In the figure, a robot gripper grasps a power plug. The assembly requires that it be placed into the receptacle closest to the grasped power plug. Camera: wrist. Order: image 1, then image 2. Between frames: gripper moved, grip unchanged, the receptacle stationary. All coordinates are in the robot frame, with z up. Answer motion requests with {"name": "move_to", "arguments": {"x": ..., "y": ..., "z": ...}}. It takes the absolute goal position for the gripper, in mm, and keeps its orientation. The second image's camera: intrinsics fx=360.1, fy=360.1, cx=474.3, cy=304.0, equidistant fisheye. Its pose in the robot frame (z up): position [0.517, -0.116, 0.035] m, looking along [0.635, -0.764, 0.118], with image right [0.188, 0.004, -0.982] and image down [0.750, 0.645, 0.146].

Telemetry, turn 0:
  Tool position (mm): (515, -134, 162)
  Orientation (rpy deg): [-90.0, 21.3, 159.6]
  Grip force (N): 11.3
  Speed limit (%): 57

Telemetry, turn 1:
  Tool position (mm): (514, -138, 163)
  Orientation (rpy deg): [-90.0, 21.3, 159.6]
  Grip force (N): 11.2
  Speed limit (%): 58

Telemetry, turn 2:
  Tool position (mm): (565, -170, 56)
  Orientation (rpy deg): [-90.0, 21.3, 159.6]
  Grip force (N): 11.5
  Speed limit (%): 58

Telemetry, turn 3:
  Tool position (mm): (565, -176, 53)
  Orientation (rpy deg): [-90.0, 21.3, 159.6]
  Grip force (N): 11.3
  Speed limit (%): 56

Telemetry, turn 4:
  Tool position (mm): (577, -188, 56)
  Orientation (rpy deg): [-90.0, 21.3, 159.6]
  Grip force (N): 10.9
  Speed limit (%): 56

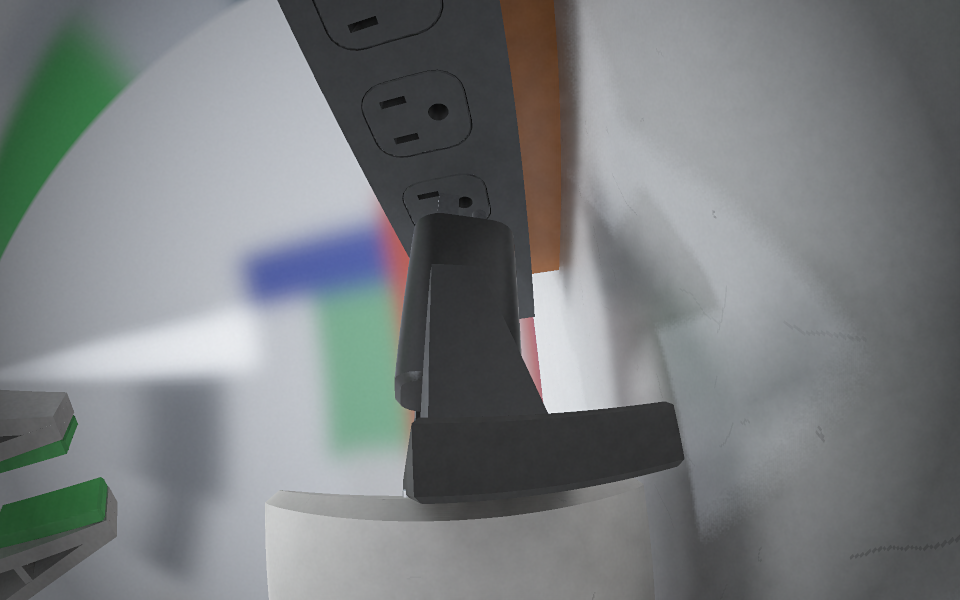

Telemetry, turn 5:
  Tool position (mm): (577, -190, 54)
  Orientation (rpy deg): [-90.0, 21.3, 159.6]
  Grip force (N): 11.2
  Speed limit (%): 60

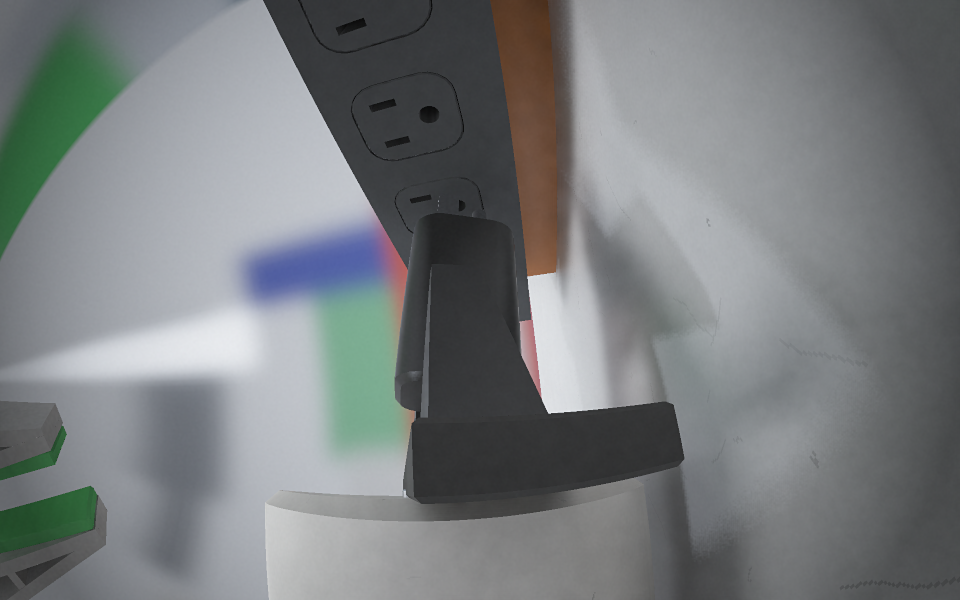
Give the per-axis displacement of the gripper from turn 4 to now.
(0, -2, -2)
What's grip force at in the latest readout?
11.2 N
